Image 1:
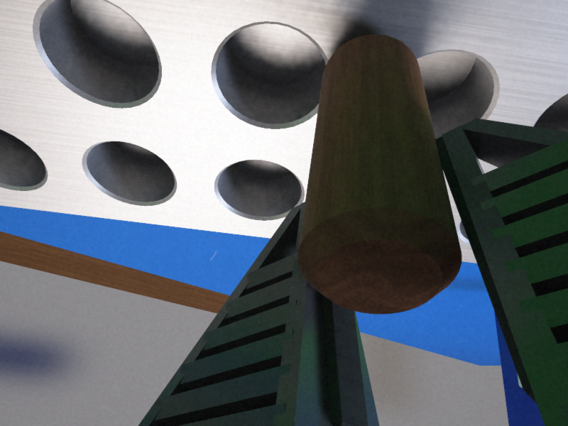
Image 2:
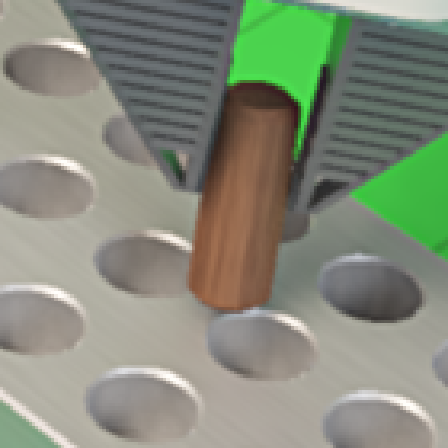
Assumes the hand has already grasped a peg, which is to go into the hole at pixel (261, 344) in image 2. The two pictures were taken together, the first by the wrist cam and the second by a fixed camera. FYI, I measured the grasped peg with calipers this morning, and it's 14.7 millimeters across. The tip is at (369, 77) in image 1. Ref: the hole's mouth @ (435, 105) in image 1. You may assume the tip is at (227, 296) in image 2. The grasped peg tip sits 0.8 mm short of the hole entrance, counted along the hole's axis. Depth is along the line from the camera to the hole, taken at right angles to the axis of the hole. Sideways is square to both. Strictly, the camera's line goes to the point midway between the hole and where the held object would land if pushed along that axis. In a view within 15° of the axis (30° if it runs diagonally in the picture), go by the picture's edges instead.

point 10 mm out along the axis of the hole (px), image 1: (446, 145)
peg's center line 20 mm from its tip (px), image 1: (372, 154)
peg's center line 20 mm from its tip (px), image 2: (244, 194)
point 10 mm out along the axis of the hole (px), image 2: (270, 297)
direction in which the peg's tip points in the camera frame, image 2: [-0.17, 0.86, 0.49]
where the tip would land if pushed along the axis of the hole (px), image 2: (226, 300)
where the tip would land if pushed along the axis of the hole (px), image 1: (369, 74)
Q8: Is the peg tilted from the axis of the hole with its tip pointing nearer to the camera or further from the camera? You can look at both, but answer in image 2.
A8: nearer
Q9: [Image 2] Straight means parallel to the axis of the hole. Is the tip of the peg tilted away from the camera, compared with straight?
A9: No
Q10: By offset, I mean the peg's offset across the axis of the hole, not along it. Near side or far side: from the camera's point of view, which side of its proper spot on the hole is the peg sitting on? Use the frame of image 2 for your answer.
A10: Far side
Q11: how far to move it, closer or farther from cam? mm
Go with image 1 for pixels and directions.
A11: farther, 9 mm
